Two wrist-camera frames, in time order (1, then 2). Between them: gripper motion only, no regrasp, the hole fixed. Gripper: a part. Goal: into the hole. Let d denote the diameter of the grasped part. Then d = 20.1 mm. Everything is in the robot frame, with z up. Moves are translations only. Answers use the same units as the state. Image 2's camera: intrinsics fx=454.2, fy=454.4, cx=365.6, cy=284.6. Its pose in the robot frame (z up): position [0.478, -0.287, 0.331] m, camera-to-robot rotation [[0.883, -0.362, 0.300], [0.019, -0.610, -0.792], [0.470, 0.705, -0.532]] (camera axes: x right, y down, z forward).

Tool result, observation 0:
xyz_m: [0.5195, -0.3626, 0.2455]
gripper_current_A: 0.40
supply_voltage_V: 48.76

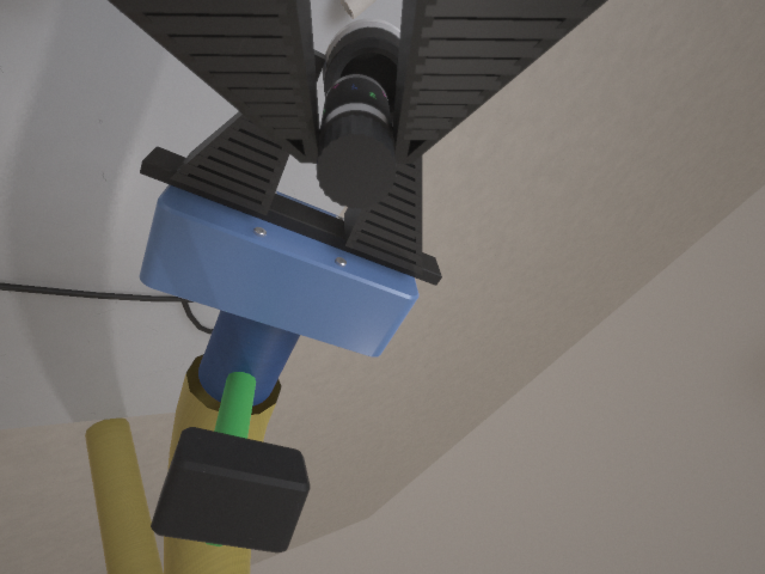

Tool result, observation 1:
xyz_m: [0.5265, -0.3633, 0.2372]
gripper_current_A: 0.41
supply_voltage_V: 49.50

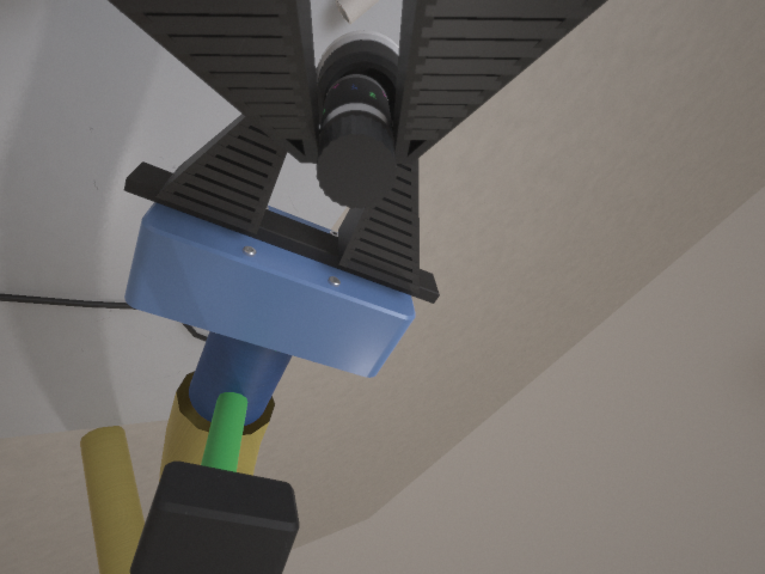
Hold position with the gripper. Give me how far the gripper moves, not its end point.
[0.0000, 0.0000, 0.0000]
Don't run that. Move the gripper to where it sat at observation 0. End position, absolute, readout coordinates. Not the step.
[0.5195, -0.3626, 0.2455]
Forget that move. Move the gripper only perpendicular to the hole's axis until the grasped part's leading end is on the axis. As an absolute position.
[0.5287, -0.3632, 0.2383]
